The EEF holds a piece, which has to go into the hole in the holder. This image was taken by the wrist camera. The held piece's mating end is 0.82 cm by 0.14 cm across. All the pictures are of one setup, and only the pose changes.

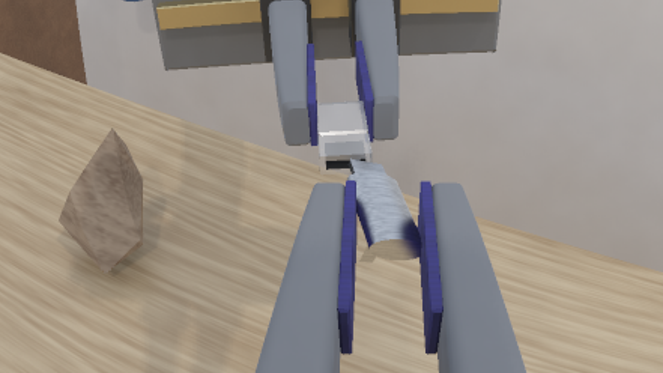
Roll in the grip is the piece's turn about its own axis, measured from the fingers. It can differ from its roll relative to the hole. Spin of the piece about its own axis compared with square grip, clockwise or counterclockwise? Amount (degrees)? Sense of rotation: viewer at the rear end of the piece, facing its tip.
22° clockwise
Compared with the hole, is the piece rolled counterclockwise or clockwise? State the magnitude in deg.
22° clockwise
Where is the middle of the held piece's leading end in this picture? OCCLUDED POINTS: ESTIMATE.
(364, 163)
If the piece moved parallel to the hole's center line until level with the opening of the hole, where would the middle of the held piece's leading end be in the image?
(364, 161)

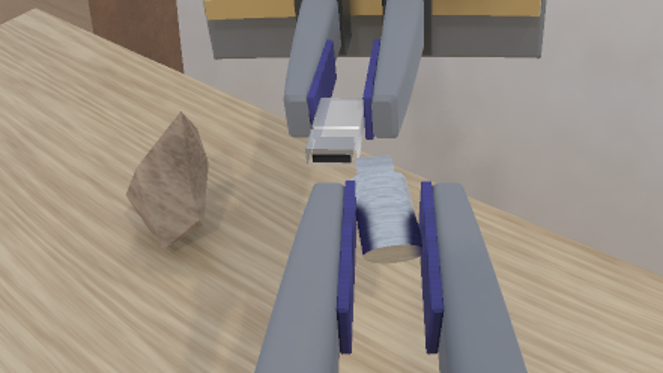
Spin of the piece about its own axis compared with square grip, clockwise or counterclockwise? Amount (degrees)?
3° clockwise
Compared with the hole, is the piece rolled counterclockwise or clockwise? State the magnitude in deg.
6° clockwise
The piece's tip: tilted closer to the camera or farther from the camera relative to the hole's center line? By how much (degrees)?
2° closer
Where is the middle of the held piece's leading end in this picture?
(372, 158)
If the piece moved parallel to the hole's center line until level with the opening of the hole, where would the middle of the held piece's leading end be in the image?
(373, 153)

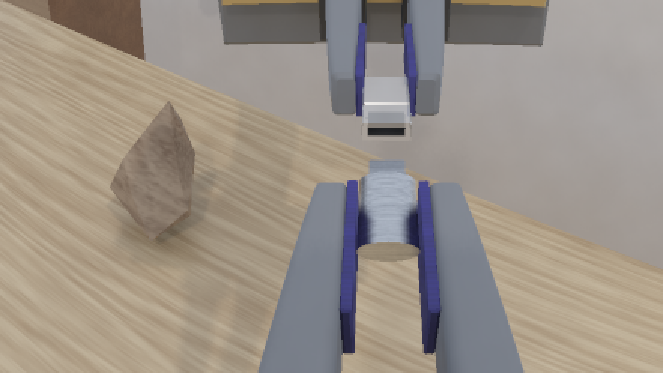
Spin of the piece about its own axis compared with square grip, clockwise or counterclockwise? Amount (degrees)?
0°
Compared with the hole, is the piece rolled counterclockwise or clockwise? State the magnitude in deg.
0°
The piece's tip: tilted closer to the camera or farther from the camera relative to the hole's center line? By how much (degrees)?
0°
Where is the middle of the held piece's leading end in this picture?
(387, 162)
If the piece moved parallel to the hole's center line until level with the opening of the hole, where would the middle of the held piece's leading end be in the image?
(386, 132)

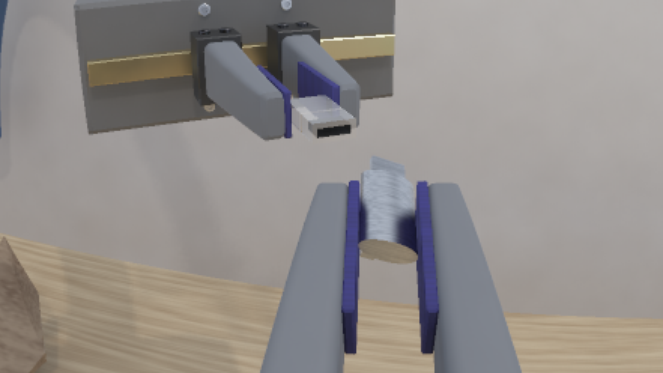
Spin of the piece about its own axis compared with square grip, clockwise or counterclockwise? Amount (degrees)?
22° clockwise
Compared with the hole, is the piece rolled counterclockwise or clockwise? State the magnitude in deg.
18° clockwise
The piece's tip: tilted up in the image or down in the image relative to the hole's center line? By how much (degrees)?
15° up
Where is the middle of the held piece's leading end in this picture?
(387, 162)
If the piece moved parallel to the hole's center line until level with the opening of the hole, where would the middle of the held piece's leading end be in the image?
(353, 134)

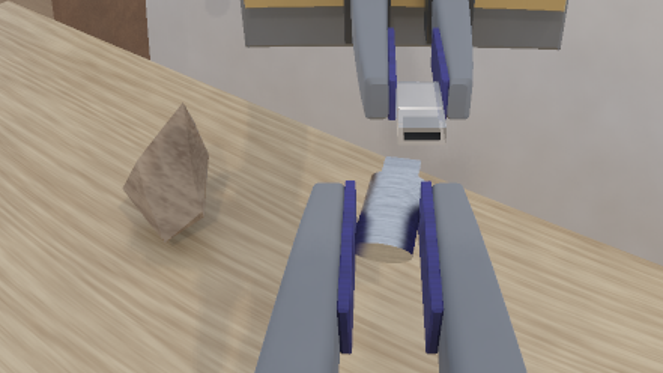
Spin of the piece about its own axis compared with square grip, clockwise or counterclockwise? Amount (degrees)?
0°
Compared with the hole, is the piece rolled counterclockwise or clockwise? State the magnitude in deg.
0°
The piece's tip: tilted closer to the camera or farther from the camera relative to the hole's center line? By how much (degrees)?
2° closer
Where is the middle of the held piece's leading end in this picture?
(403, 160)
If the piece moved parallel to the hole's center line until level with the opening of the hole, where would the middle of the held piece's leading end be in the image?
(401, 126)

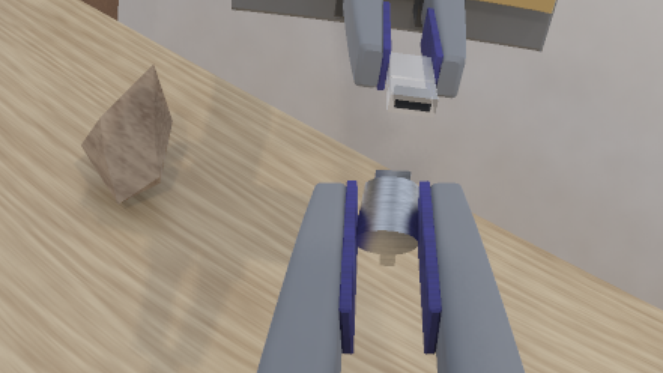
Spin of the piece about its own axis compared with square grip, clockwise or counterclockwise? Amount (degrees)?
0°
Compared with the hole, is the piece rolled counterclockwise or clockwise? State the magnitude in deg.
8° counterclockwise
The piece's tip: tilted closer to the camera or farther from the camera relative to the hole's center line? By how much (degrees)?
11° farther
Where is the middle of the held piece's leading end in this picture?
(393, 172)
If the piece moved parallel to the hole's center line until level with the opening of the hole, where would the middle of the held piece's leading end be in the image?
(392, 127)

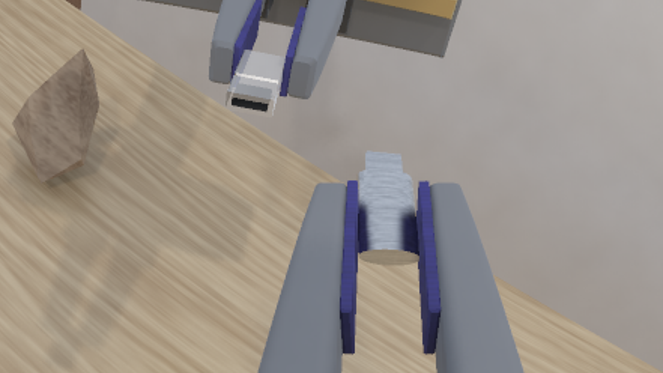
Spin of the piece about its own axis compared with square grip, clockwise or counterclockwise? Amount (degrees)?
10° clockwise
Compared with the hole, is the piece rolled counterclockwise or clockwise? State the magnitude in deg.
3° counterclockwise
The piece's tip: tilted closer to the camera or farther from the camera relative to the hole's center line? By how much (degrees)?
8° closer
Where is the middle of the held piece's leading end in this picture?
(383, 154)
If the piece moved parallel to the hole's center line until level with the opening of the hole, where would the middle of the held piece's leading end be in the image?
(382, 115)

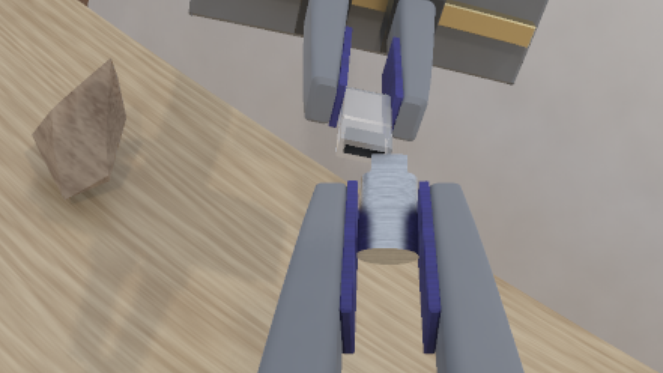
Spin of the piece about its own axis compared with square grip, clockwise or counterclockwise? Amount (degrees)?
0°
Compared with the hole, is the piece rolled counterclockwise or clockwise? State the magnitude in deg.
14° counterclockwise
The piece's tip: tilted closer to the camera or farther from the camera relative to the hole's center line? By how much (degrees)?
7° closer
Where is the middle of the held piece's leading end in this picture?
(389, 156)
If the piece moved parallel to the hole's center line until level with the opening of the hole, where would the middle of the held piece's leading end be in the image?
(389, 155)
